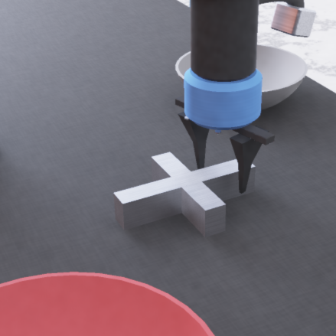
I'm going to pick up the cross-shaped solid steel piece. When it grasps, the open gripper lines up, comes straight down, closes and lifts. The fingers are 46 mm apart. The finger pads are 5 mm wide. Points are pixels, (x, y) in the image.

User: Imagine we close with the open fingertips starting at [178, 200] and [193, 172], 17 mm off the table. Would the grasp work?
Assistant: Yes.
